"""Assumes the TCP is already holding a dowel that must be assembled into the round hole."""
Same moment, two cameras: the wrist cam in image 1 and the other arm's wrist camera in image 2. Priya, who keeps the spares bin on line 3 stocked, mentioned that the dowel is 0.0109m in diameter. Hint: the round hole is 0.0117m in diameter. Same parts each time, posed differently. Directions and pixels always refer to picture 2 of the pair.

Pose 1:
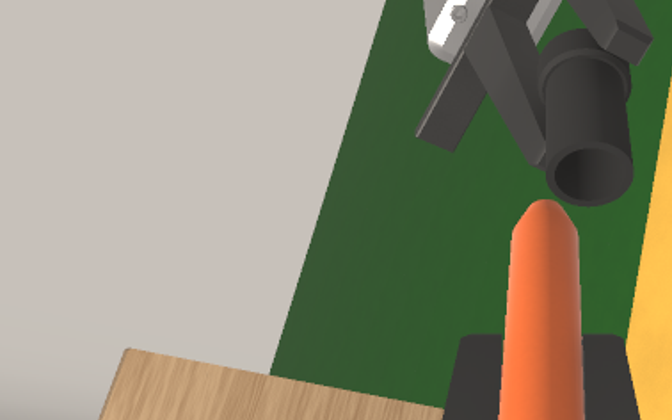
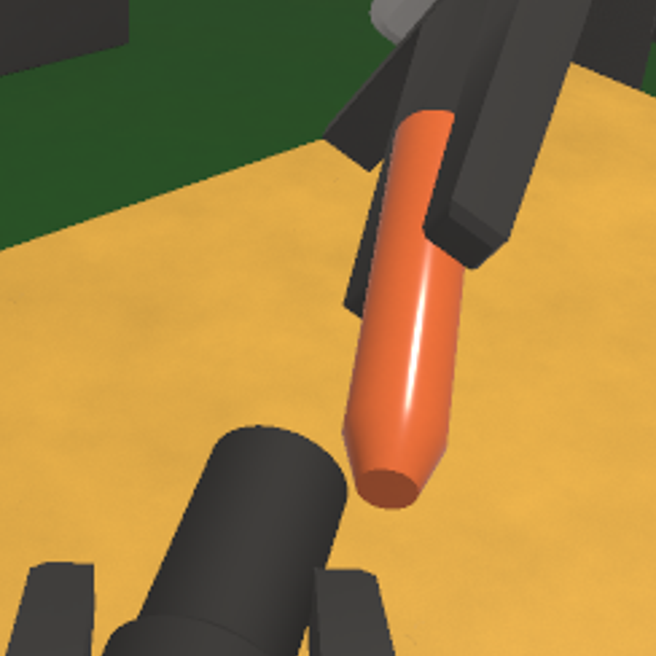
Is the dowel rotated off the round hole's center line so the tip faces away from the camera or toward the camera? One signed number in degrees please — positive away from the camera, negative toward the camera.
4

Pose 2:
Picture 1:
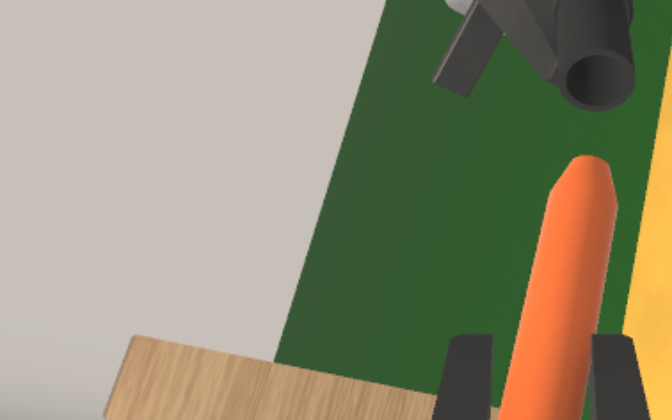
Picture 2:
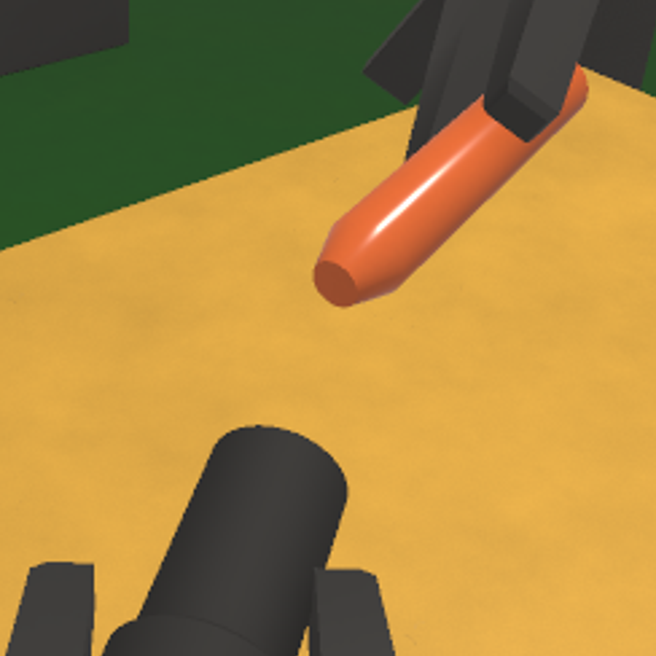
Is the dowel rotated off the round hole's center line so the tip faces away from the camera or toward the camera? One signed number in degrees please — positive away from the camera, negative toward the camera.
5

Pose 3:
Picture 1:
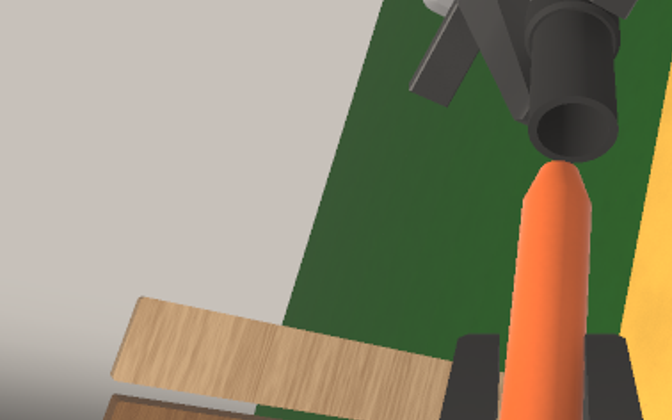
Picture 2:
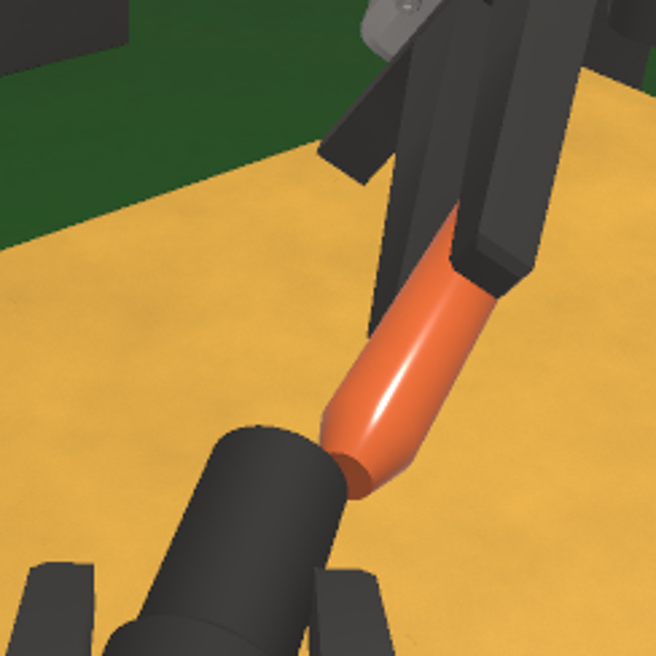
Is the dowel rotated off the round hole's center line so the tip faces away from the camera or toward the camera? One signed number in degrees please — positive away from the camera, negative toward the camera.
-1

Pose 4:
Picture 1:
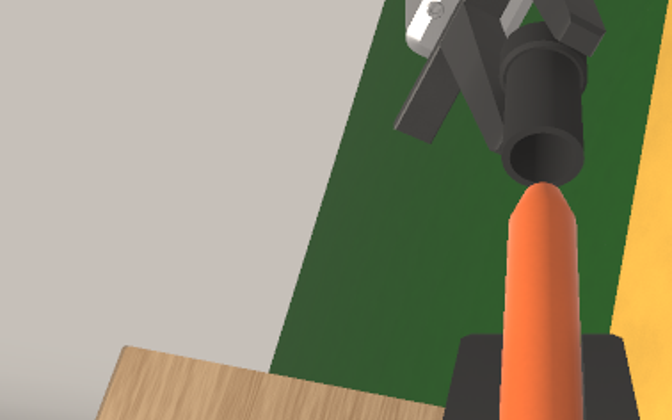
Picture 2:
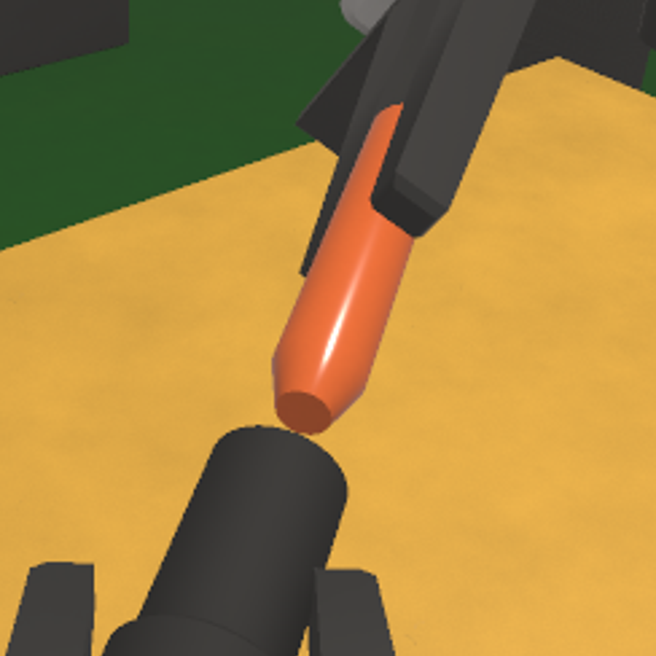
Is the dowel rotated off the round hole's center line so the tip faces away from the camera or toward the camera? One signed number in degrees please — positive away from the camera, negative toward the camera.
0

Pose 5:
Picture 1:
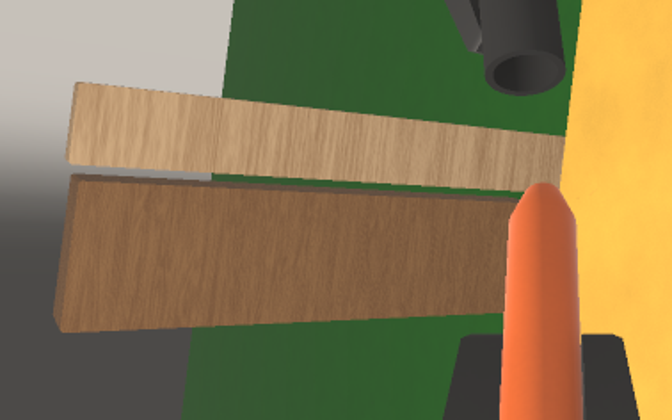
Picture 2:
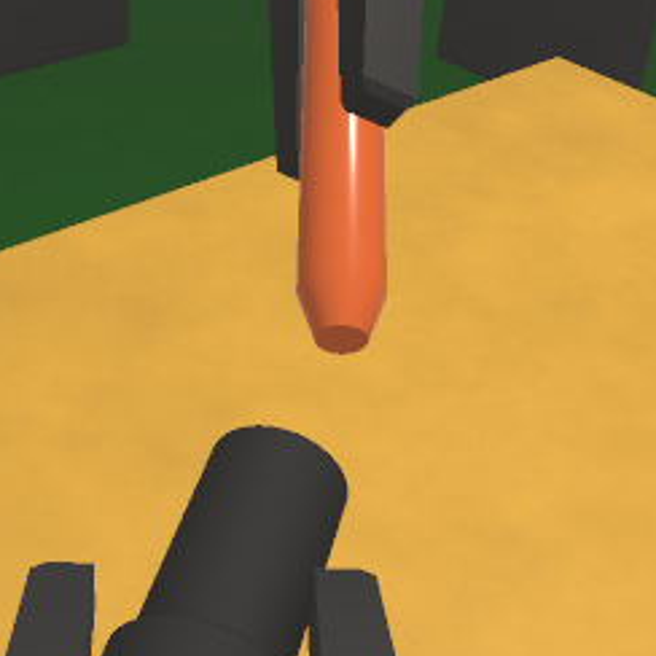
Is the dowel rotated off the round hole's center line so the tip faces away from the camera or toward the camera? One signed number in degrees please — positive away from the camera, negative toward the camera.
13

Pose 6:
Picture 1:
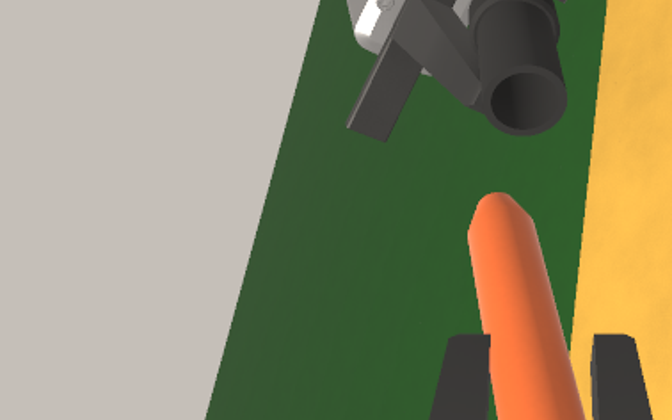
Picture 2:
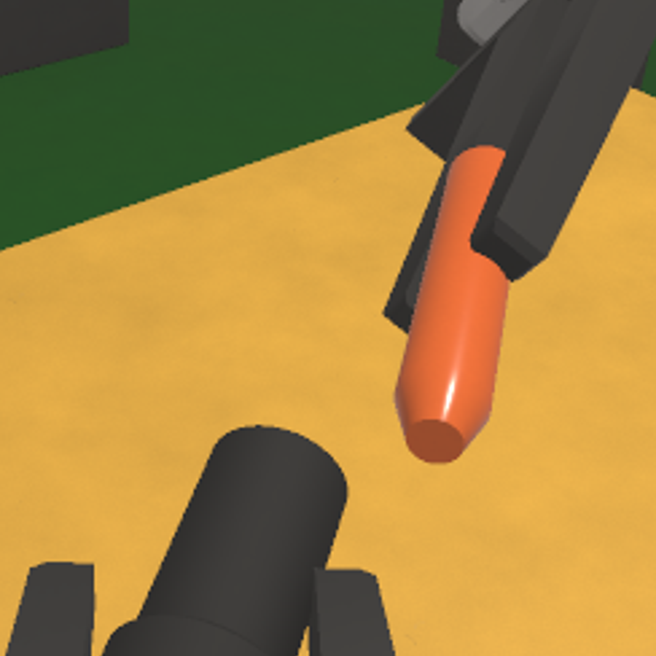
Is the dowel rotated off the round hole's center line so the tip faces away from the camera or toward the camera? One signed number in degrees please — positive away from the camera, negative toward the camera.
-4
